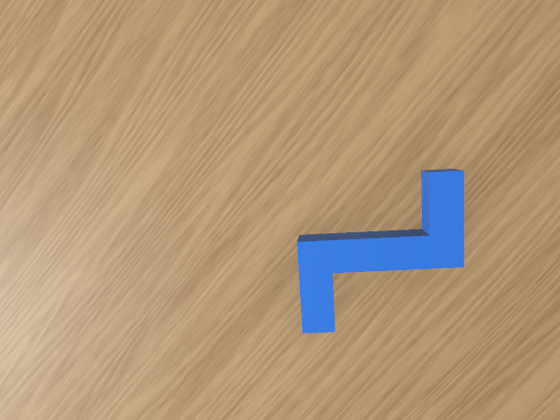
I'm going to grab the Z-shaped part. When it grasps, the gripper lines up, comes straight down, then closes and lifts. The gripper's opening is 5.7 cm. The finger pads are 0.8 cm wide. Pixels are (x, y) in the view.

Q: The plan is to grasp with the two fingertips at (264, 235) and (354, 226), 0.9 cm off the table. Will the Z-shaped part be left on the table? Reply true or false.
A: true
